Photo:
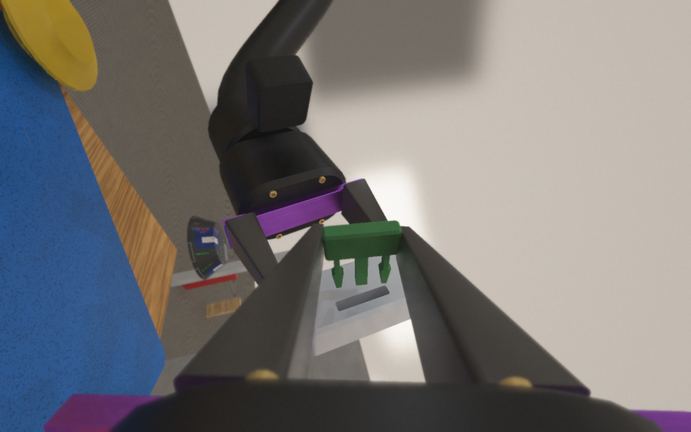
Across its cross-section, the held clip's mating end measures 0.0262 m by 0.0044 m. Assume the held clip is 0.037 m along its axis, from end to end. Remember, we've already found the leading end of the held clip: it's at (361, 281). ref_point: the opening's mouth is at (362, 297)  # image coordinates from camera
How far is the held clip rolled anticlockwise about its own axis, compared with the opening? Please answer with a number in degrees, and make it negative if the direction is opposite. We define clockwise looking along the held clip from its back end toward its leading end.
-17
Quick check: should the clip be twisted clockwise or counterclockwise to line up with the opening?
counterclockwise
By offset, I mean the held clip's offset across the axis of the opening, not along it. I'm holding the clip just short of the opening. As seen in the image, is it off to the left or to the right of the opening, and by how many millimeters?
To the left, 2.2 mm
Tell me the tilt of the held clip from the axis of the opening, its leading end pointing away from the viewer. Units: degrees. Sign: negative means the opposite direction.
+2
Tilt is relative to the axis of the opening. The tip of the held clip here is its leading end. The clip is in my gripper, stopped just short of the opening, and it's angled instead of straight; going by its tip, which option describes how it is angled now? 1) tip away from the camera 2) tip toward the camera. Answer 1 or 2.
1
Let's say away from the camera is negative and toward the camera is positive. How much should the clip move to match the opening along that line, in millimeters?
+3.1 mm
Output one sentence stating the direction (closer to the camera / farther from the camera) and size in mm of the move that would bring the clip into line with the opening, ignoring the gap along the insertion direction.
Move it 3.1 mm closer to the camera.
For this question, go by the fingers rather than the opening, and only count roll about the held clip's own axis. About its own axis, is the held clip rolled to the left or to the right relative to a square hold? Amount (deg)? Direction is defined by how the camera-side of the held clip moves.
right, 6°
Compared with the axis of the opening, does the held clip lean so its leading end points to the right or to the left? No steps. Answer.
right
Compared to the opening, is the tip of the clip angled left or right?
Right.
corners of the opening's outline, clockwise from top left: (334, 302), (385, 285), (390, 293), (338, 311)
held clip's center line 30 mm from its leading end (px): (361, 239)
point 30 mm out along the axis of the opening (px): (370, 258)
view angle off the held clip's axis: 33°
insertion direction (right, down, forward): [-0.06, 0.72, 0.69]
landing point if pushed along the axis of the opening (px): (359, 291)
